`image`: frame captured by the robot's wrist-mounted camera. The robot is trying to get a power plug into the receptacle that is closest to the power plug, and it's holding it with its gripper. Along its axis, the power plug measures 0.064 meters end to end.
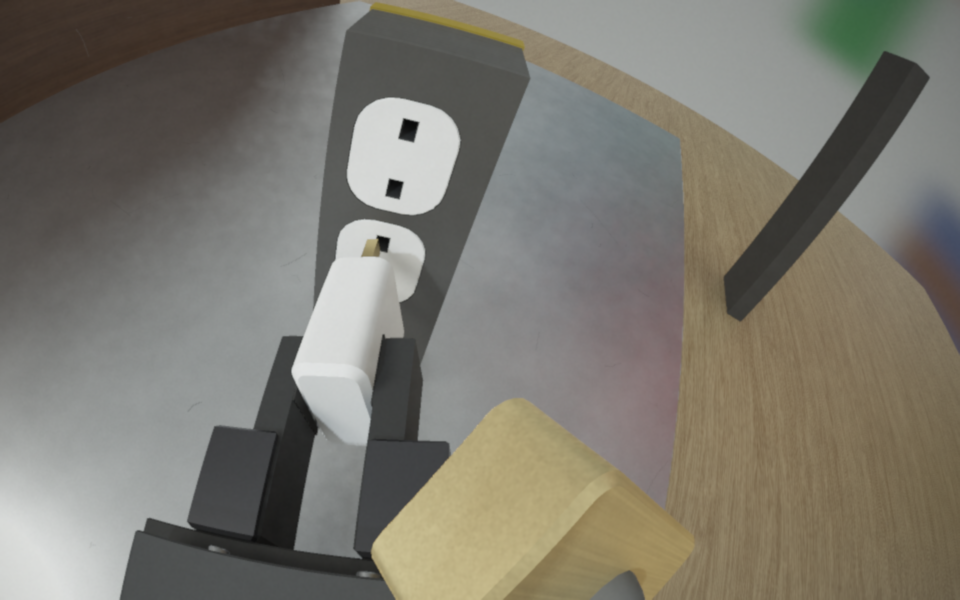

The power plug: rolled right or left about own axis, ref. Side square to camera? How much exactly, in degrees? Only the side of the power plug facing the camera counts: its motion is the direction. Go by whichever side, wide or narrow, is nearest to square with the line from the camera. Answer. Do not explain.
left, 21°

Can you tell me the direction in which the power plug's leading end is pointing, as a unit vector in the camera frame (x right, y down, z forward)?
[0.00, -0.66, 0.75]

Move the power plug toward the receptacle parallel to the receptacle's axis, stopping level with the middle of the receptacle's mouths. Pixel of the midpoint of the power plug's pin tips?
[379, 264]

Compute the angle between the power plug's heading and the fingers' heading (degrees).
5°

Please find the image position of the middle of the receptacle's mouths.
[377, 265]

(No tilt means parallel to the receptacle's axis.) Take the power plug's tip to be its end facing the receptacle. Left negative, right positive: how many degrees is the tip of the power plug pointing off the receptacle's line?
2°

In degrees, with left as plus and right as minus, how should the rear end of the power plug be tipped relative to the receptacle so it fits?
-2°

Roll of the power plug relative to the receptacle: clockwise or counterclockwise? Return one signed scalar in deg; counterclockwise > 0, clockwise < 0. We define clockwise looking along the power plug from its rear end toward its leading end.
18

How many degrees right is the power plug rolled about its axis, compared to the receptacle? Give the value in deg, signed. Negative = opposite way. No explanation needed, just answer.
-18

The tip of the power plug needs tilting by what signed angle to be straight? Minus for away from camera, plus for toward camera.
+4°

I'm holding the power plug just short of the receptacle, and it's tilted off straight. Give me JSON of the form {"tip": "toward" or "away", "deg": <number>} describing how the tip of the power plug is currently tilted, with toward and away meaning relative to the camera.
{"tip": "away", "deg": 4}

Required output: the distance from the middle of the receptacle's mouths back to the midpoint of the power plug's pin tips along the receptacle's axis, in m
0.003 m

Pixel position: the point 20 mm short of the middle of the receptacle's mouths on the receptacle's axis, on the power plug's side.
[368, 304]

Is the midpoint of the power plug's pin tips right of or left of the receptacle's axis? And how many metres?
right, 0.001 m

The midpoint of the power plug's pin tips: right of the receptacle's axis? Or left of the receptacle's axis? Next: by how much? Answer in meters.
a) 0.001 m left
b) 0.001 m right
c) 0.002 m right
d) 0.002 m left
b

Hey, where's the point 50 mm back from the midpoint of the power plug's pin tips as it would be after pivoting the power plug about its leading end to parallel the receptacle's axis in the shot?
[353, 384]

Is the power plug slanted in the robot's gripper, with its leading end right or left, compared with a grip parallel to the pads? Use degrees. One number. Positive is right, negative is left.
0

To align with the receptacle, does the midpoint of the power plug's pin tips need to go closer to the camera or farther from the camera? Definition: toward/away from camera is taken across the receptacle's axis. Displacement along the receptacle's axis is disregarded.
farther

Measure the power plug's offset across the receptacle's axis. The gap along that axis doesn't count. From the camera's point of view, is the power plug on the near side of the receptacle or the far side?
The near side.
